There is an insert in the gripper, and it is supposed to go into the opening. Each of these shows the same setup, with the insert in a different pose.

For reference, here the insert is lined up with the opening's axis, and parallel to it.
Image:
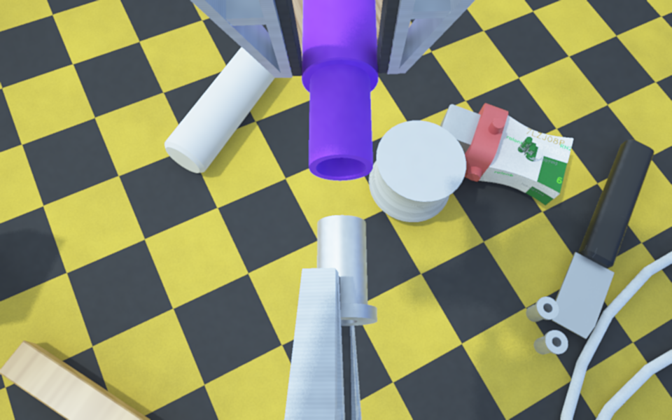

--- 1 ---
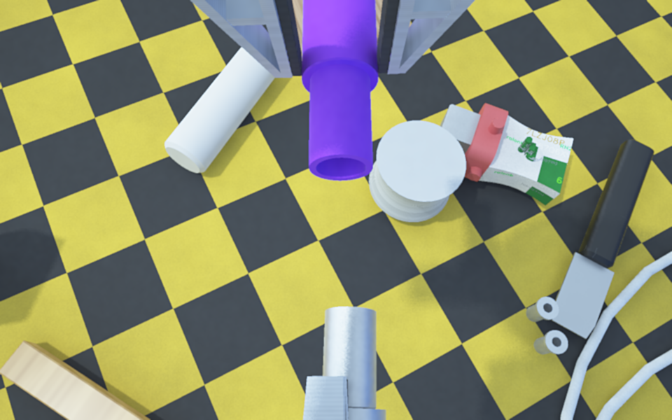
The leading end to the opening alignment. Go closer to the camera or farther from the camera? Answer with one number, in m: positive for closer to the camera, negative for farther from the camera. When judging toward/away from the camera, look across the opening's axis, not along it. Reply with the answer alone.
0.000
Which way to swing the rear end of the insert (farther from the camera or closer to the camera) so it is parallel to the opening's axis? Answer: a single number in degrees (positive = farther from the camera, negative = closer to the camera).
2
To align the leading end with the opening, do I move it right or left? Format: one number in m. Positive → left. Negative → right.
0.001
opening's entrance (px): [340, 168]

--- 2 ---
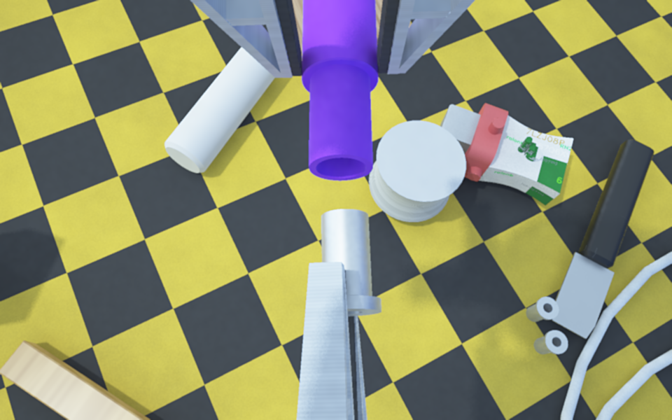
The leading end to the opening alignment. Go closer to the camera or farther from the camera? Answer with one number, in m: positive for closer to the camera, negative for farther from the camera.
0.001
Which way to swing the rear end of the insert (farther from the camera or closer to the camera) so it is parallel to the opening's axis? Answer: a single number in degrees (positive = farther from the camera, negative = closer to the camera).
-2
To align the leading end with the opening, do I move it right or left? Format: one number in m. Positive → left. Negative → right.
0.001
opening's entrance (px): [340, 168]

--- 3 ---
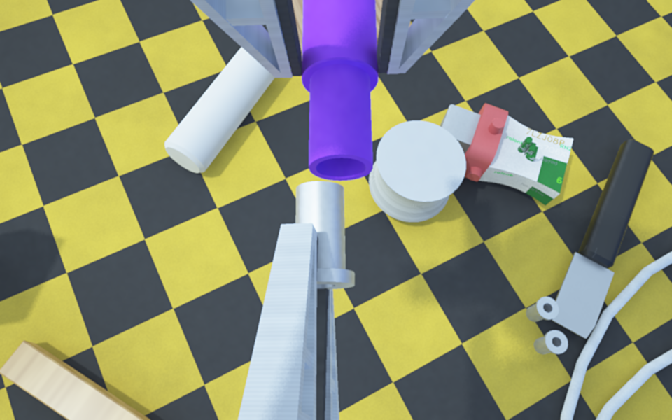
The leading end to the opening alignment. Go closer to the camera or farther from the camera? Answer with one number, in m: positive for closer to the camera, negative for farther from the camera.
-0.002
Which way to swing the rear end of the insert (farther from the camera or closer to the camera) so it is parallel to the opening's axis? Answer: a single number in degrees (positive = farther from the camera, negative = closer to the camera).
-5
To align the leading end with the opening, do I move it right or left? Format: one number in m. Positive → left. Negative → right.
-0.004
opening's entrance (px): [340, 168]

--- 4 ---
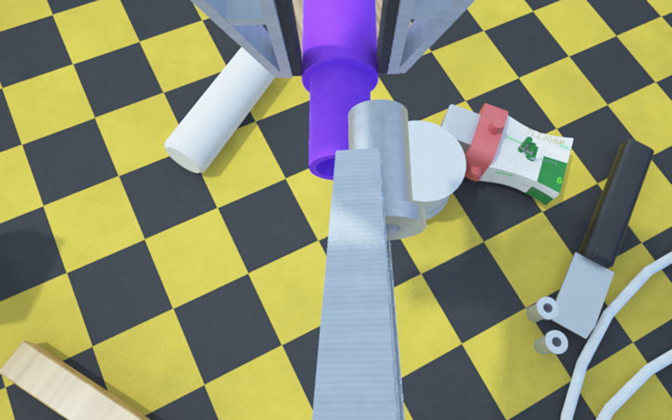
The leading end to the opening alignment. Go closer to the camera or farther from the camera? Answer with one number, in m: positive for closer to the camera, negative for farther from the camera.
-0.020
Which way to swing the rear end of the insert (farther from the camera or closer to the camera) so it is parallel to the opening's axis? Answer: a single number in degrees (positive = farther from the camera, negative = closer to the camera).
-1
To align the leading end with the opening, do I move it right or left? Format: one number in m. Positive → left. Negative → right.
0.006
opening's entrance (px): [340, 168]

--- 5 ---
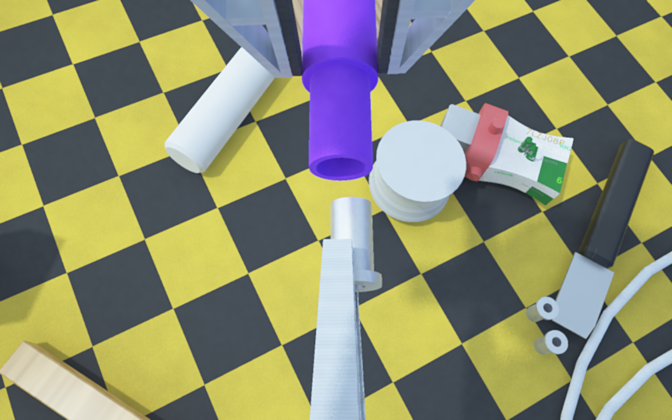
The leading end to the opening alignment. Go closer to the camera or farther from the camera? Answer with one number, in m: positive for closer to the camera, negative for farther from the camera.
0.013
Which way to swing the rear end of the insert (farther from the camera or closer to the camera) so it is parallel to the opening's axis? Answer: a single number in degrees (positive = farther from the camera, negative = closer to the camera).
0
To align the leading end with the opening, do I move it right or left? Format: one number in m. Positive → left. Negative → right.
0.002
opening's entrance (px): [340, 168]

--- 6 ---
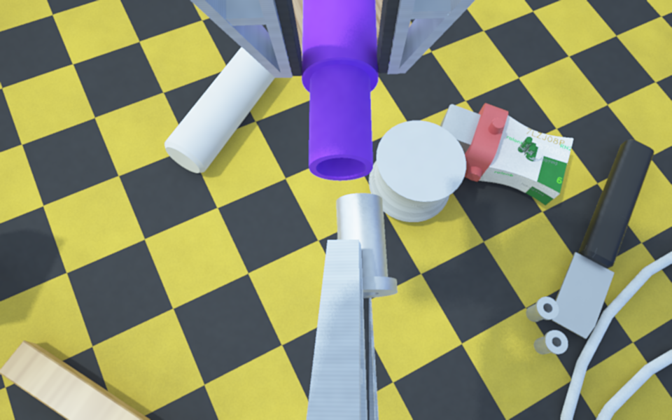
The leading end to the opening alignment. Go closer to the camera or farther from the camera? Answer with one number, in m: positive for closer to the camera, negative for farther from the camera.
0.002
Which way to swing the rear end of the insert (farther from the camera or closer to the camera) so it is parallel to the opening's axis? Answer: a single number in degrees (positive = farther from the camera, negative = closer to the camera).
-3
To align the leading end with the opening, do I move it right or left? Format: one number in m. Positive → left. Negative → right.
0.003
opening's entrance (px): [340, 168]

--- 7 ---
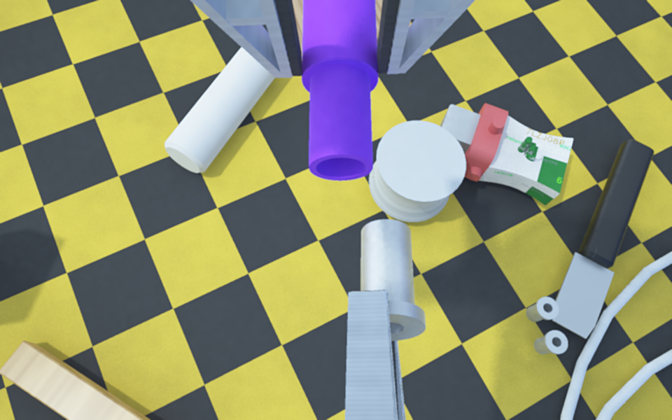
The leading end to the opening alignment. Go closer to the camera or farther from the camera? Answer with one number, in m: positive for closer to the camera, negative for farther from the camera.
-0.001
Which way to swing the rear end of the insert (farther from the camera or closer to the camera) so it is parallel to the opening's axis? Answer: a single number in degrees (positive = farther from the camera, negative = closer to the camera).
14
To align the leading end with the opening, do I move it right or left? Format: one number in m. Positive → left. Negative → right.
0.007
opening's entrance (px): [340, 168]
